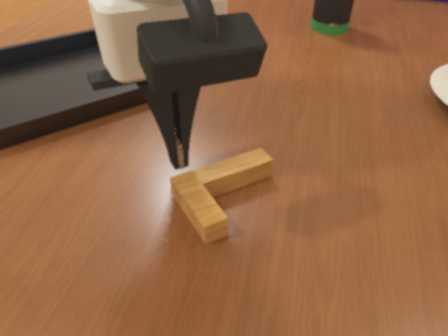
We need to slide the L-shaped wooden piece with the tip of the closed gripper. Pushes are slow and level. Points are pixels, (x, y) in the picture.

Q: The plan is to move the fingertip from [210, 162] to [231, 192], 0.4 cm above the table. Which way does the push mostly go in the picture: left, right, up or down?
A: down

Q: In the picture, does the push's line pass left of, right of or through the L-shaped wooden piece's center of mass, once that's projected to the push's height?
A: Right of it

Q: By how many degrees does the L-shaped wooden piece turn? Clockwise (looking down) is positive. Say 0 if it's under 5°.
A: 16
